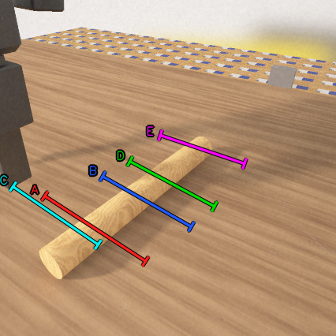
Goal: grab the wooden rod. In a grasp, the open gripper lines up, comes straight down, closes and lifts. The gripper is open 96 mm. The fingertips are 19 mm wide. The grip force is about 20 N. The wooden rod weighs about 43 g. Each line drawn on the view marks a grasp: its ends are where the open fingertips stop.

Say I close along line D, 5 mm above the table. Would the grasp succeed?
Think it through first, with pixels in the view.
Open fingertips: (129, 161) and (214, 206)
Way in: clear.
The fingers overlap it by 17 mm from their tips.
Width at the pads: 22 mm
Once gripped, the pads press on it head-on.
Weight: about 43 g
Center of mass: (144, 191), 29 mm horizontally from the middle of where it's gripped
The pads can hold that.
Answer: Yes
